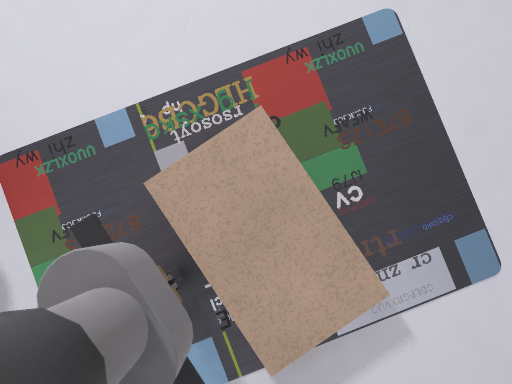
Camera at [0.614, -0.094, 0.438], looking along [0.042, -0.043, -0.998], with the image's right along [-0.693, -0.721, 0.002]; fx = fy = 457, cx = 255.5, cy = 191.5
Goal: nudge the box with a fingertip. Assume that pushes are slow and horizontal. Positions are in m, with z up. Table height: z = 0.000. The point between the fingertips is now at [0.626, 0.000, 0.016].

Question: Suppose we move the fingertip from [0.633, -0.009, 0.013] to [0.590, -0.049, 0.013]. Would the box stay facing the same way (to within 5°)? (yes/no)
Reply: no
